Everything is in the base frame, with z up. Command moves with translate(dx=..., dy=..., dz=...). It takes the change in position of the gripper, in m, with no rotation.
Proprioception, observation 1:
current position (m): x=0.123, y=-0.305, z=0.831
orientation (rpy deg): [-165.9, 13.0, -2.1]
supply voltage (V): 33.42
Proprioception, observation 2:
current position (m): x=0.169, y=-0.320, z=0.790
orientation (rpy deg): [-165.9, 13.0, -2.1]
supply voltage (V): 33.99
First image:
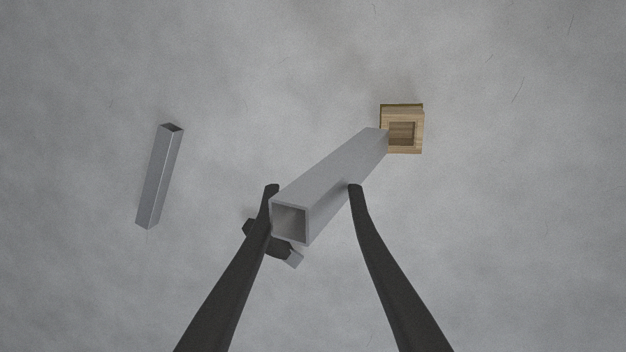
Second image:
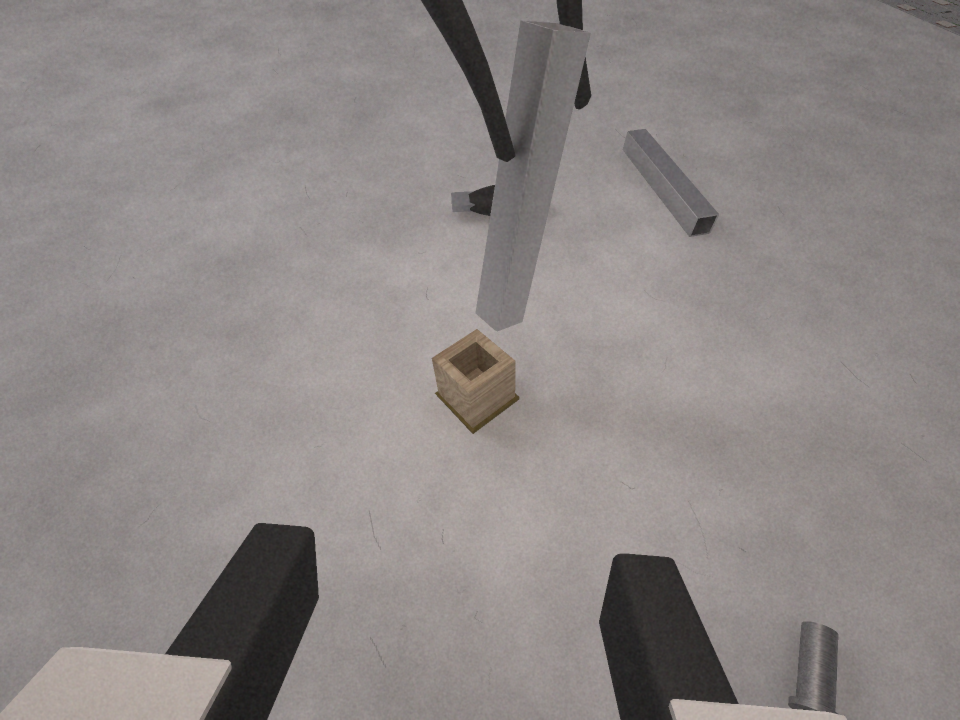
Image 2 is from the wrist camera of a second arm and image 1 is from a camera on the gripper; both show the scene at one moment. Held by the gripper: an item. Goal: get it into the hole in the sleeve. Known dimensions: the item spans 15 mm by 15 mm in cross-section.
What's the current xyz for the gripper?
x=0.169, y=-0.320, z=0.790
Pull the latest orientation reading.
[-165.9, 13.0, -2.1]
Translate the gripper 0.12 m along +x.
translate(dx=0.120, dy=0.000, dz=0.000)
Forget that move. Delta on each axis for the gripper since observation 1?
x=0.046, y=-0.015, z=-0.041
